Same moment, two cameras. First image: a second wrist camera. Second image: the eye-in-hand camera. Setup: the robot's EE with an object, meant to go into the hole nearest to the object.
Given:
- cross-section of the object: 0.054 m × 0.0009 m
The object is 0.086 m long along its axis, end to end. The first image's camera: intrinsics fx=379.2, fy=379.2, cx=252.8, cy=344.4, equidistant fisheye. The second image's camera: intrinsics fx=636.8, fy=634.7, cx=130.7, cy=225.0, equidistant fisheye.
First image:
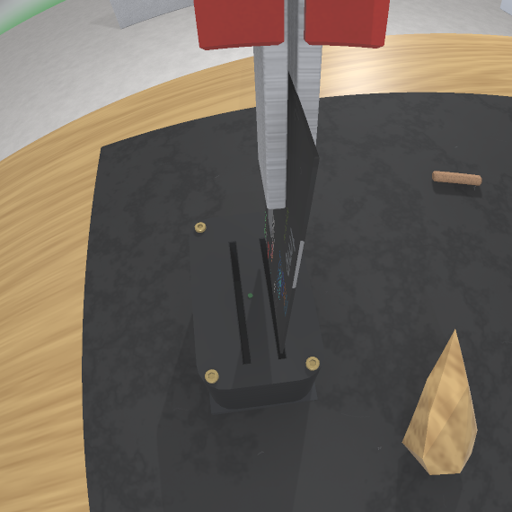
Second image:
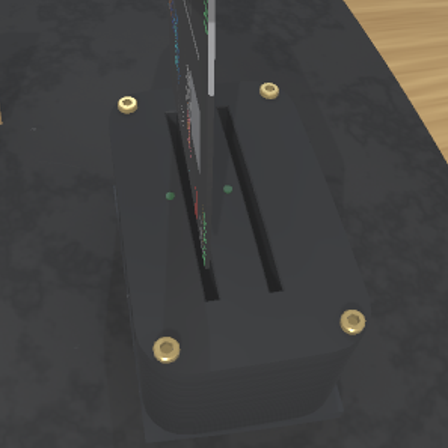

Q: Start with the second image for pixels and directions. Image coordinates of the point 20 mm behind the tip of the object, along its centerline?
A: [187, 98]
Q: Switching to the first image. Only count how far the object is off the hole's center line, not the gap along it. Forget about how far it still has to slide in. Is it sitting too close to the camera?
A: Yes
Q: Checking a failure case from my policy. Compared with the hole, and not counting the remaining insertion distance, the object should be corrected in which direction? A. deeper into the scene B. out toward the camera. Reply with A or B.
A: A
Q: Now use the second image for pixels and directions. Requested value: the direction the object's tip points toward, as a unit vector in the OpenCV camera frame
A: [0.08, 0.59, 0.81]
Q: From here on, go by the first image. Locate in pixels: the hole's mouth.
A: [271, 293]
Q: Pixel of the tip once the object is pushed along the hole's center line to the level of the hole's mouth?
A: [272, 297]
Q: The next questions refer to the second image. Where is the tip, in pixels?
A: [188, 165]
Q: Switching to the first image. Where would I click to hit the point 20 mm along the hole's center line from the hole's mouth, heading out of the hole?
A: [272, 266]
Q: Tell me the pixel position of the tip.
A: [273, 287]
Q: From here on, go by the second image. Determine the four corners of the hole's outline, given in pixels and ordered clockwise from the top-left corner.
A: [165, 112], [176, 111], [219, 298], [206, 300]
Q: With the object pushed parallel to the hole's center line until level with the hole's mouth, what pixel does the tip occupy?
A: [188, 188]
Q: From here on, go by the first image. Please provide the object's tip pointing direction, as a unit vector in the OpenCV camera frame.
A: [0.00, 0.38, 0.93]
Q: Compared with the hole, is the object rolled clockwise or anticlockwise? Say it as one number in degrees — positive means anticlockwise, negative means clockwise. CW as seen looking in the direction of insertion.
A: -2
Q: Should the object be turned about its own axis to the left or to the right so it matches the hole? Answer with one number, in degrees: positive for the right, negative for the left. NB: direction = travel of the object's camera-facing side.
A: 2
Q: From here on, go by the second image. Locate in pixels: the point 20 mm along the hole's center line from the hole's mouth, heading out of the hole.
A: [191, 131]
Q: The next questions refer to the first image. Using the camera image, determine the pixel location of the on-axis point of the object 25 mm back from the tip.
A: [276, 248]
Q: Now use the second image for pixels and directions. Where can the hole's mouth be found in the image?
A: [190, 194]
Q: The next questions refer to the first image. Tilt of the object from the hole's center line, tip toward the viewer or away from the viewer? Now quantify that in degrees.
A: 1° toward
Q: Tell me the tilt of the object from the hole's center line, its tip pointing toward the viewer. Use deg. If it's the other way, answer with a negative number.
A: 1
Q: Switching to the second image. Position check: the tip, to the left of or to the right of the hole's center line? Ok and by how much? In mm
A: 0.4 mm left
